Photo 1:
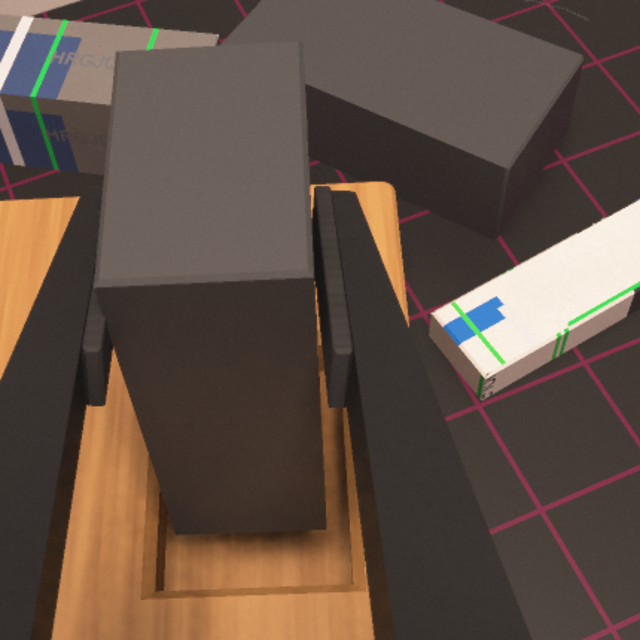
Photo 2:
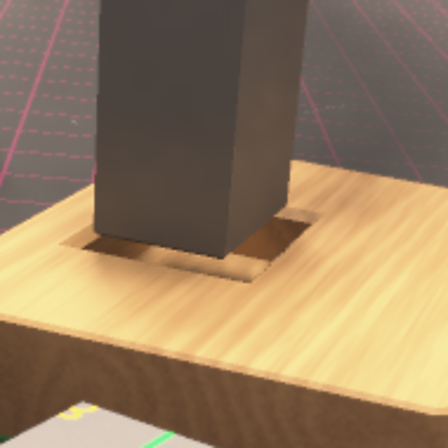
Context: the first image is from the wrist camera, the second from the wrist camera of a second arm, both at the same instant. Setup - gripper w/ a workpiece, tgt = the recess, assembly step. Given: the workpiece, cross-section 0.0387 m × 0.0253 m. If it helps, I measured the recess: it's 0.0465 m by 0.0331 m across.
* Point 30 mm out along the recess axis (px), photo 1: (237, 369)
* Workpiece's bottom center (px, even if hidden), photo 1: (250, 430)
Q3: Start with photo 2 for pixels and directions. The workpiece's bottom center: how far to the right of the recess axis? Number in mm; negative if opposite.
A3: -1
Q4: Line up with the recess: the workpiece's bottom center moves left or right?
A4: Right
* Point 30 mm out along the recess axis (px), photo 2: (212, 67)
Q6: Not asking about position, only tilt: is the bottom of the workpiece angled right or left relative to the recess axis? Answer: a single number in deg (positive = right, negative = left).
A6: 0
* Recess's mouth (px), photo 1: (252, 455)
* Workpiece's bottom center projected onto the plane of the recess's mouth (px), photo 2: (194, 233)
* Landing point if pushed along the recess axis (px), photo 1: (251, 436)
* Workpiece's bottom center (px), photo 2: (195, 221)
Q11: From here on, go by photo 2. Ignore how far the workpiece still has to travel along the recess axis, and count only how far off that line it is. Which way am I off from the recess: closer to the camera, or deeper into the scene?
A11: Closer to the camera.
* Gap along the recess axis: 2 mm
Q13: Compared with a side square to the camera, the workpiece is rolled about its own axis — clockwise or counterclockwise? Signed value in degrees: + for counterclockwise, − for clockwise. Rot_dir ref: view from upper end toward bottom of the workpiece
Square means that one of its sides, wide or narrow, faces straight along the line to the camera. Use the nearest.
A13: -19
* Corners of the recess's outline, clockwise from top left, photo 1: (164, 347), (338, 339), (353, 579), (153, 587)
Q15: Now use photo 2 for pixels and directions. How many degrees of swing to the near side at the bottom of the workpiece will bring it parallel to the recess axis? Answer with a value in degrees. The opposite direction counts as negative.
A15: 0
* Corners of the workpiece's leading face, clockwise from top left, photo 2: (97, 234), (171, 187), (282, 208), (222, 259)
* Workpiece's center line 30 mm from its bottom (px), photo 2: (206, 57)
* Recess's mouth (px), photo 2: (200, 228)
